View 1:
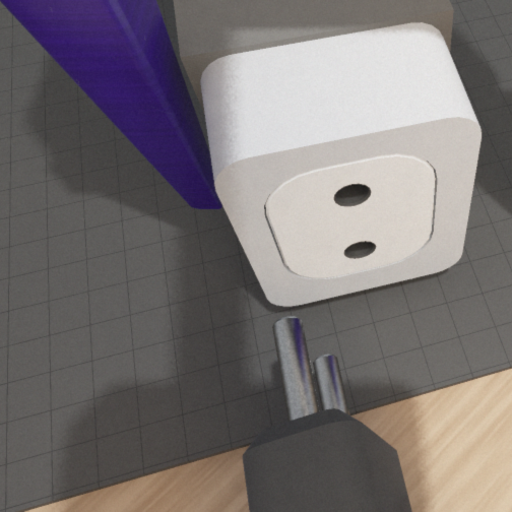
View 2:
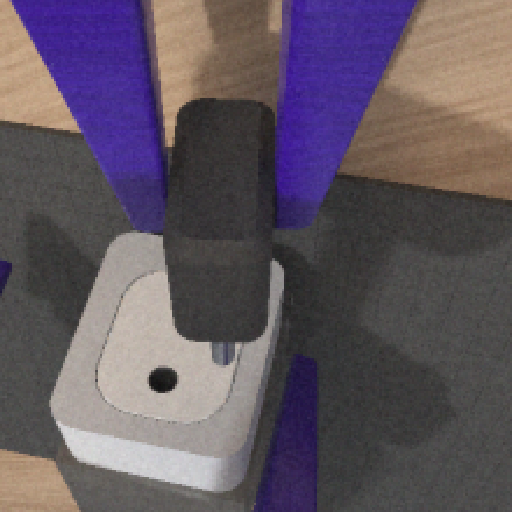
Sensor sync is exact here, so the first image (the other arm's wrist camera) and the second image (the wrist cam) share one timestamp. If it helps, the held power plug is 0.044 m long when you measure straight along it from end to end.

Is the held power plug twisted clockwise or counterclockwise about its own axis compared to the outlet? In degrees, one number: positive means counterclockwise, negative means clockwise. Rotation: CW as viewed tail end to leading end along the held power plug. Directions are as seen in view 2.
+10
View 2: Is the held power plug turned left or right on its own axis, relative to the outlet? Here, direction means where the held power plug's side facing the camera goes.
Right
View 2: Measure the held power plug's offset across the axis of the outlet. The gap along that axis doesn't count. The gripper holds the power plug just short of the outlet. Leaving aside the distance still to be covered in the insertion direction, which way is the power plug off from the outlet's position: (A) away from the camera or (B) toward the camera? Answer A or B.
B
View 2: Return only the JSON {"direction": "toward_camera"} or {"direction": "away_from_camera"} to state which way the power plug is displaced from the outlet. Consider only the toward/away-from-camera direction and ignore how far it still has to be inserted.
{"direction": "toward_camera"}
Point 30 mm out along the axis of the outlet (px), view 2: [164, 266]
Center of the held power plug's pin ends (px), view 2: [225, 314]
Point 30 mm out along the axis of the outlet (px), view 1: [396, 377]
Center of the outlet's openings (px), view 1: [356, 224]
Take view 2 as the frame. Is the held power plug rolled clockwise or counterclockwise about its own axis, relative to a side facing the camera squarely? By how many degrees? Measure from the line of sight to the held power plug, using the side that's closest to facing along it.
Clockwise, 4 degrees
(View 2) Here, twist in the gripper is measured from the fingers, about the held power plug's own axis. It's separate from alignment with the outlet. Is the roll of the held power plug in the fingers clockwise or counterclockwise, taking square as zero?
Clockwise
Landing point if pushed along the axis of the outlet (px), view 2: [226, 364]
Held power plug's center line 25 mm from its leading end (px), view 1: [339, 501]
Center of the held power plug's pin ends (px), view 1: [307, 341]
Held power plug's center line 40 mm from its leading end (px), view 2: [222, 182]
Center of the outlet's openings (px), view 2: [174, 342]
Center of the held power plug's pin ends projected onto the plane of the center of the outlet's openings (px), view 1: [285, 231]
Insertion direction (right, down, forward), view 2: [-0.02, 0.52, 0.85]
